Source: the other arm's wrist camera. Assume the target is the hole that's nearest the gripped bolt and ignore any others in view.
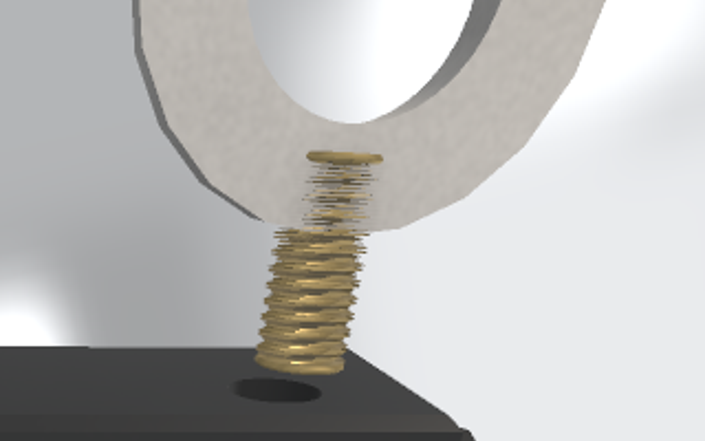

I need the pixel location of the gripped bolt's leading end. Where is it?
[298, 365]
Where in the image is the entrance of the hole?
[274, 390]
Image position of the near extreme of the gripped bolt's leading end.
[297, 374]
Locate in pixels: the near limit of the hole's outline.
[272, 402]
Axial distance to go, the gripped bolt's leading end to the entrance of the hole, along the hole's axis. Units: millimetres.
2 mm
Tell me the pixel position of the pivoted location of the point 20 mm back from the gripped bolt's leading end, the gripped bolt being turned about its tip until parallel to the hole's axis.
[338, 94]
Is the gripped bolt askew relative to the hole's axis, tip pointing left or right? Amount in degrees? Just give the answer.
Left, 1.5 degrees
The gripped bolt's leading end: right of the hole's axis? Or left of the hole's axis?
Right
